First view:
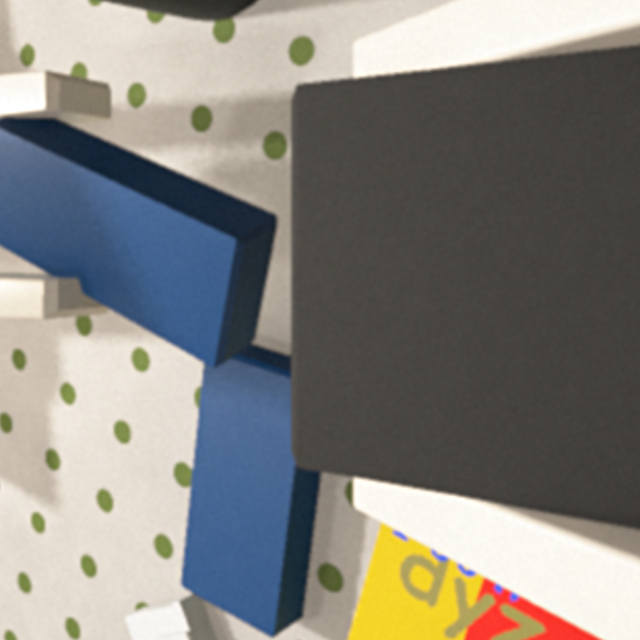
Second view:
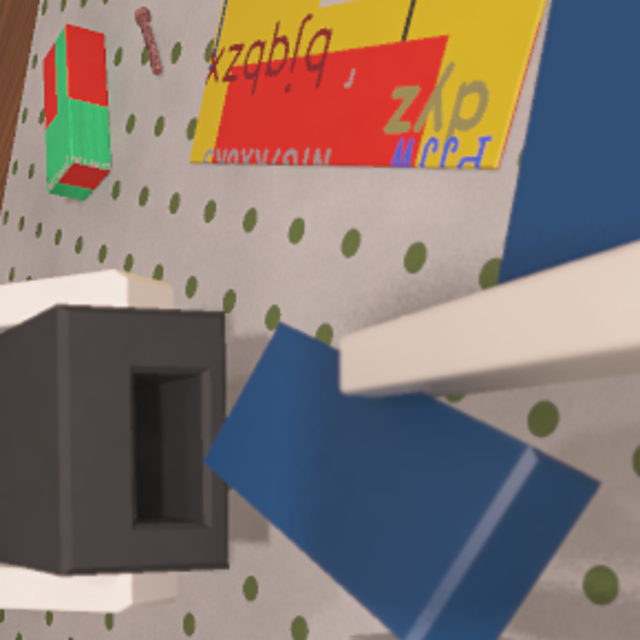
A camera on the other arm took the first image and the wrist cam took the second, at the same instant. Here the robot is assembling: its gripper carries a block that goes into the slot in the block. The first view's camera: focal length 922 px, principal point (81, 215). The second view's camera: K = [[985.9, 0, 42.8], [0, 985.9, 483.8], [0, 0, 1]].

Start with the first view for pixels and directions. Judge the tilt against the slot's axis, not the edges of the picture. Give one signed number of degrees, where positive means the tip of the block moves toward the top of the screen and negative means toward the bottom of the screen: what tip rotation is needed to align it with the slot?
22
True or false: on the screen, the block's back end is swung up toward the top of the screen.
True
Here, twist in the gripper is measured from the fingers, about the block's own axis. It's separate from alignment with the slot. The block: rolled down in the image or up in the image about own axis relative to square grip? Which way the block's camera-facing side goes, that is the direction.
Down
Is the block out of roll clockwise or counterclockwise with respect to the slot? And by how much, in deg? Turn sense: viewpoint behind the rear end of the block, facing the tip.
21° clockwise
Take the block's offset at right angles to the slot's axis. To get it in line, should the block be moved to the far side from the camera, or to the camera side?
To the camera side, 6.4 mm.
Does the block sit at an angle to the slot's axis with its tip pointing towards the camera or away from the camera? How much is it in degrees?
5° away
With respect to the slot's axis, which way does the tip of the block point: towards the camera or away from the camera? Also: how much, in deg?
5° away
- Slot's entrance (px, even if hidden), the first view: (356, 260)
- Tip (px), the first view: (250, 295)
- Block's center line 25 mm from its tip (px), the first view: (124, 232)
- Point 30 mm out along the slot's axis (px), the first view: (171, 256)
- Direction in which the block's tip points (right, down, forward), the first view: [0.74, 0.37, -0.56]
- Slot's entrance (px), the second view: (171, 448)
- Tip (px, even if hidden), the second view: (266, 404)
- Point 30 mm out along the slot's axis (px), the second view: (268, 439)
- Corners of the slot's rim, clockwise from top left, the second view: (135, 372), (204, 373), (206, 522), (138, 524)
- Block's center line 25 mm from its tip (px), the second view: (355, 463)
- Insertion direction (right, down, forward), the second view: [-0.32, 0.01, 0.95]
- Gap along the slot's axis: 19.7 mm
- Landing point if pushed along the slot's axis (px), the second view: (204, 413)
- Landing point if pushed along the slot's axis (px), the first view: (375, 301)
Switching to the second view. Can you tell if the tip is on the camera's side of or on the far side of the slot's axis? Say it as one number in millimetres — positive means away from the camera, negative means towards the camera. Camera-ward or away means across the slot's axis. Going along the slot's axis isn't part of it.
6.8
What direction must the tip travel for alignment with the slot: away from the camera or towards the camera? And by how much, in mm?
6.8 mm towards
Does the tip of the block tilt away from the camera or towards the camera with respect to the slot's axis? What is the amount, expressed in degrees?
6° away
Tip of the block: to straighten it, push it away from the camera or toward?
Toward
